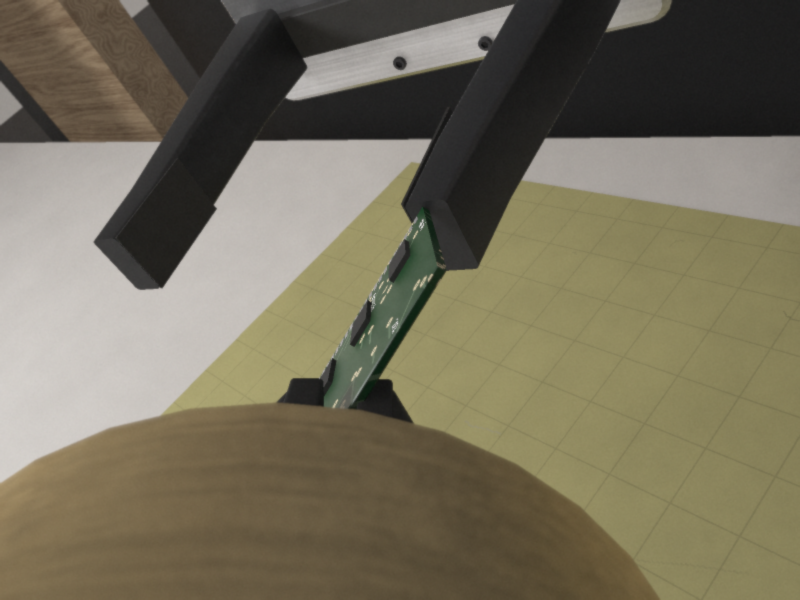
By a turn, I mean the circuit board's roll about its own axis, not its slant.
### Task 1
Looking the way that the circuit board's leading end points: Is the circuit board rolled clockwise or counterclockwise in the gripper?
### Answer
clockwise

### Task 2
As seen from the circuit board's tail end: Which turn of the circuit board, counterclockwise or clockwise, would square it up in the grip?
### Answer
counterclockwise
